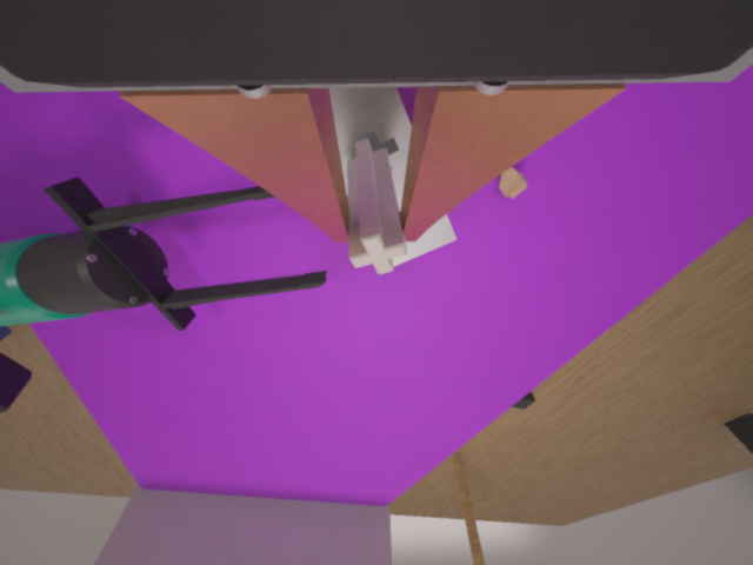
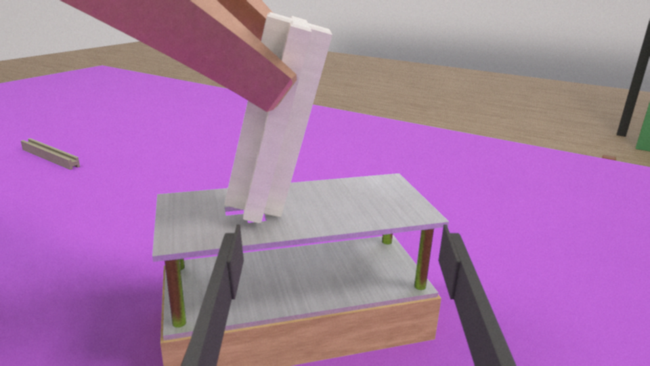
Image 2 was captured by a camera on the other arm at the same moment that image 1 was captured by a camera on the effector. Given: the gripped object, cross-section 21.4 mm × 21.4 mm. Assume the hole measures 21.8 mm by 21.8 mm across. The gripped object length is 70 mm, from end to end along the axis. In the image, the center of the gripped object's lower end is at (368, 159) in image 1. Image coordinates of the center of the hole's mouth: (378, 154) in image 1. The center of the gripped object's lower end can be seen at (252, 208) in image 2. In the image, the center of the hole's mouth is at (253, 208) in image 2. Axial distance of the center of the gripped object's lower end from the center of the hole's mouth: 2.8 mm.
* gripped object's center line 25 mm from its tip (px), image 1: (371, 187)
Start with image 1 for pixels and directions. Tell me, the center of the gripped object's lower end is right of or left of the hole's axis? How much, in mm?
5.2 mm left
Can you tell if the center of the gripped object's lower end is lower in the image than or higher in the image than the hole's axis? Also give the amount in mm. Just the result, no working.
1.7 mm lower
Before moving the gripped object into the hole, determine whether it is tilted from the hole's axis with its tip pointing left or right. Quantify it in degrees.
4° left
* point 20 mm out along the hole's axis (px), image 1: (378, 165)
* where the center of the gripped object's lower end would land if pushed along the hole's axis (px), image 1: (368, 157)
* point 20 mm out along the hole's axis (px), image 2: (251, 160)
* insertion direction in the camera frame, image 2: [-0.03, 0.91, 0.41]
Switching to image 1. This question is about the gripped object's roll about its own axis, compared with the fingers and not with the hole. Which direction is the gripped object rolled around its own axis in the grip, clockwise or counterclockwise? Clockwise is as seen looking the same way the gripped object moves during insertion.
counterclockwise
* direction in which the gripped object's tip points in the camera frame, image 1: [-0.07, -0.80, 0.60]
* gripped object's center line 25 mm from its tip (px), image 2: (268, 148)
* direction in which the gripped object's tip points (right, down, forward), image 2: [-0.28, 0.88, 0.39]
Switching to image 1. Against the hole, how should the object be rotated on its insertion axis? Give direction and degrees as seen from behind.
Anticlockwise 10°
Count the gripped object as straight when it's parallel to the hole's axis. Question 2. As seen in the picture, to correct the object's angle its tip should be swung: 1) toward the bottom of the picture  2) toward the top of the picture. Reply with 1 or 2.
1
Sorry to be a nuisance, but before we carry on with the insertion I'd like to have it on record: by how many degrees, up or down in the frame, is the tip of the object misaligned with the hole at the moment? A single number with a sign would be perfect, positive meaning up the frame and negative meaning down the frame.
+14°
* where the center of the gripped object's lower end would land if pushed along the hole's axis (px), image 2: (253, 215)
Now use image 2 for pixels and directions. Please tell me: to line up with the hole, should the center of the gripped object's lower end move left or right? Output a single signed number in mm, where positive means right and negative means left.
0.2
